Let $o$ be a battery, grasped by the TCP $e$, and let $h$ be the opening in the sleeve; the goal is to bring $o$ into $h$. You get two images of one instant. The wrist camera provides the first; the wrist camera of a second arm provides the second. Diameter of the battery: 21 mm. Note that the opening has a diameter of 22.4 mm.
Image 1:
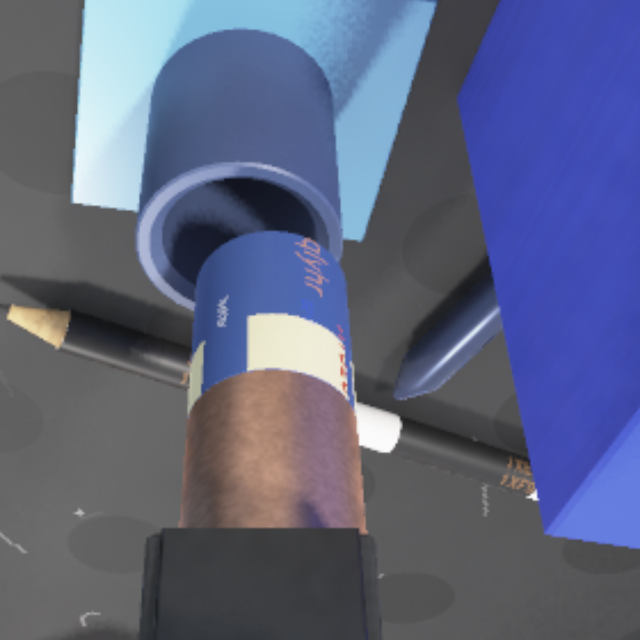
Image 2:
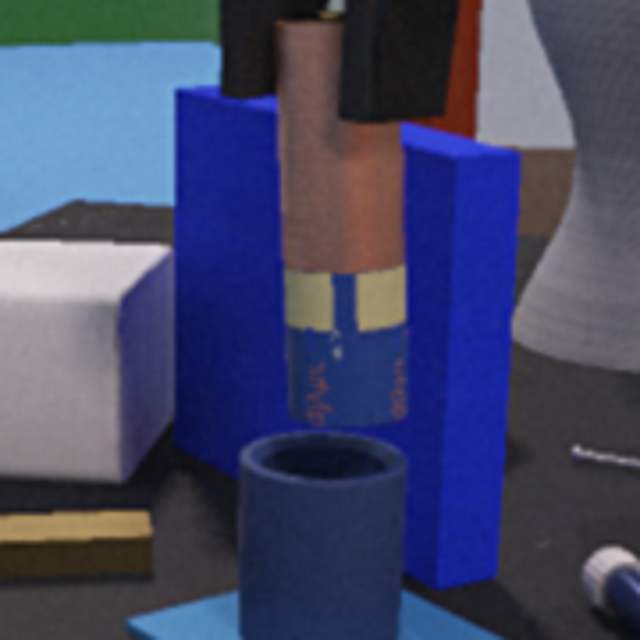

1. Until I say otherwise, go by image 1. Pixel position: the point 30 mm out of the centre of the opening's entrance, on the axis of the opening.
(236, 406)
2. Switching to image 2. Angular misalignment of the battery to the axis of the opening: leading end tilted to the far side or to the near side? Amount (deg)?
Near side, 3°
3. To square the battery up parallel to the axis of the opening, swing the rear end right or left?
Right
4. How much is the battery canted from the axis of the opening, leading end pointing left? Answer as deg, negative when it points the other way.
-3
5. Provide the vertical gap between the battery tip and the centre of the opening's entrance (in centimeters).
0.72 cm
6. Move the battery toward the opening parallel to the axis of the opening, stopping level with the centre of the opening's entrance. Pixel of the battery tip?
(347, 452)
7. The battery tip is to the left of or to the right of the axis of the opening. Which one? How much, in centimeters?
Right, 0.42 cm
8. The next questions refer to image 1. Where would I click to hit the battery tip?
(271, 290)
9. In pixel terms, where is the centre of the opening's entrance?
(239, 247)
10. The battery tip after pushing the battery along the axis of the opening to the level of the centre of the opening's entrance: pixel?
(270, 255)
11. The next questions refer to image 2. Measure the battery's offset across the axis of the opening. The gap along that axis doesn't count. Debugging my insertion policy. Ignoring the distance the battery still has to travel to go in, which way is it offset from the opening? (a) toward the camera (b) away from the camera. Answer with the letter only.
b
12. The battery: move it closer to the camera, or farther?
Closer
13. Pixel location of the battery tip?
(348, 414)
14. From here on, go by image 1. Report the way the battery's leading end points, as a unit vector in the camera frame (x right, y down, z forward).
[0.00, -0.68, 0.73]
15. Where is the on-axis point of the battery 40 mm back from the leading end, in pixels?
(272, 512)
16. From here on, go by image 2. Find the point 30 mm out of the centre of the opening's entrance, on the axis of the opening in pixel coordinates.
(327, 291)
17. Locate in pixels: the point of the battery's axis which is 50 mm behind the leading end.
(340, 134)
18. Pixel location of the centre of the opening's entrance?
(323, 456)
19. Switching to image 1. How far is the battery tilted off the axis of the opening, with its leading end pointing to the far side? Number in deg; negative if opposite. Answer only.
4
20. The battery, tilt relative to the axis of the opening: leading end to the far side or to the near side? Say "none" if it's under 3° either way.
Far side
